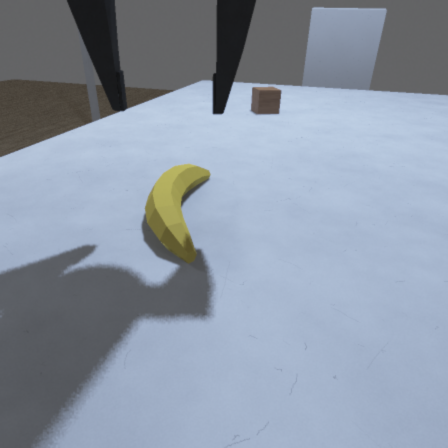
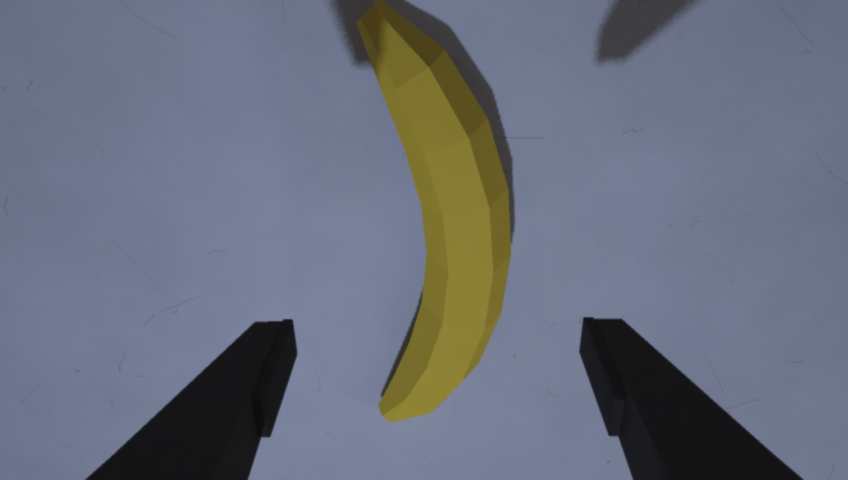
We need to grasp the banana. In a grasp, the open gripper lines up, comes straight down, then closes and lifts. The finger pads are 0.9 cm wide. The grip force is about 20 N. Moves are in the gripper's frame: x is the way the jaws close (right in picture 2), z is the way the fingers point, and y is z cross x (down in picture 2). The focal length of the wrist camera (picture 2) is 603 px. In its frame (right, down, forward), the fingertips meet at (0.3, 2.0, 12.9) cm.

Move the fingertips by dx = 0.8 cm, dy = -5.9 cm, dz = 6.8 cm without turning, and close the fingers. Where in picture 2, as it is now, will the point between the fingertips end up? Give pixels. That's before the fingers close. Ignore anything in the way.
(464, 8)

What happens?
The fingers miss it, and close on air.

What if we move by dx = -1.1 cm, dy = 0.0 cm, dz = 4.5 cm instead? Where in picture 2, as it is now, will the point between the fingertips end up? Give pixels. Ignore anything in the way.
(399, 241)

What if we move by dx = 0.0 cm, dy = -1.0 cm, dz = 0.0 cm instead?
(437, 295)

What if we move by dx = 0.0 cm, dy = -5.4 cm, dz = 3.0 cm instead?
(434, 52)

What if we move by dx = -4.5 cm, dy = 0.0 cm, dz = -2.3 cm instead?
(189, 409)

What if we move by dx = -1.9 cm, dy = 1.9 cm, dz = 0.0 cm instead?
(355, 403)

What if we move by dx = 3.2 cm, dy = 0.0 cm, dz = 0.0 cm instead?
(586, 333)
